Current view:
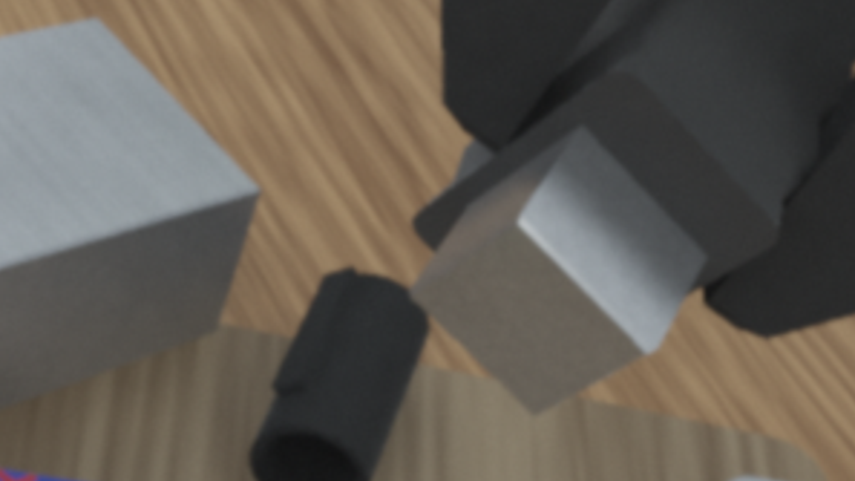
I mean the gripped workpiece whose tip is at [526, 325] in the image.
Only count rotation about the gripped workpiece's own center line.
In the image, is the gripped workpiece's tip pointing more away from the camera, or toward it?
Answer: Toward
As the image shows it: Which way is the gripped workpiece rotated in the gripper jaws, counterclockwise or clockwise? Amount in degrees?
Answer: Clockwise, 12°
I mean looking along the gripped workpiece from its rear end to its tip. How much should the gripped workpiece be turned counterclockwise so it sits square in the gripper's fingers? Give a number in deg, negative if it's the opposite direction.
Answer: -12
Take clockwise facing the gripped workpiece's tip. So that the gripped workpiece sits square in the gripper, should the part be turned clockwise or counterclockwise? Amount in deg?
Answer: Counterclockwise, 12°
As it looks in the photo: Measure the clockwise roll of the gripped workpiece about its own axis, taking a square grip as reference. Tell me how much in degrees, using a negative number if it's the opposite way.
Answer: 12
